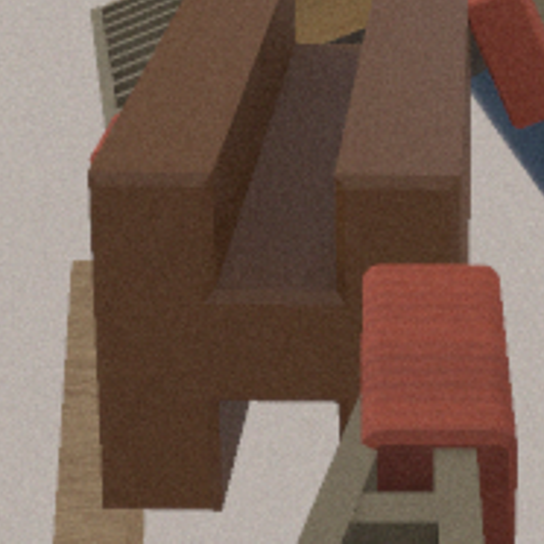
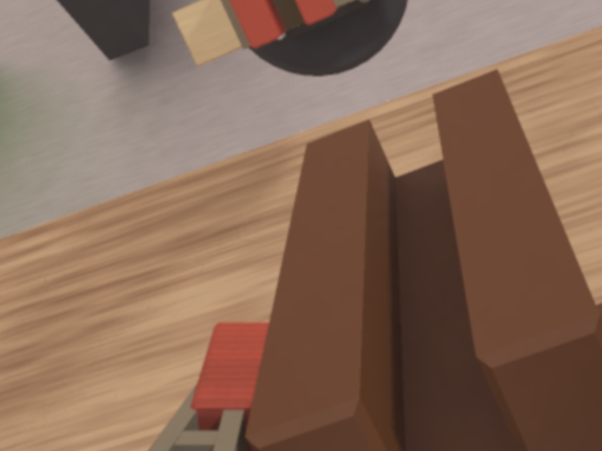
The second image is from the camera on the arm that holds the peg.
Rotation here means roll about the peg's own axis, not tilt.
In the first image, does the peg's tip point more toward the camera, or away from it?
toward

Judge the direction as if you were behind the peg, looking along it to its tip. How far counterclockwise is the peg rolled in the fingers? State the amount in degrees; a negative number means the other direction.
23

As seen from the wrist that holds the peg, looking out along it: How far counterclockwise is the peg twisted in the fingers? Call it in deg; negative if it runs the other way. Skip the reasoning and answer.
23

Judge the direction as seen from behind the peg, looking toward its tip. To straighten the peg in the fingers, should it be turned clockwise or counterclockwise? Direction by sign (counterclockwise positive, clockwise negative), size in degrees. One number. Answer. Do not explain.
-23

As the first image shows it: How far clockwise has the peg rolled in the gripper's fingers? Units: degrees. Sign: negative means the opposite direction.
23

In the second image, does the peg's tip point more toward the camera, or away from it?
away
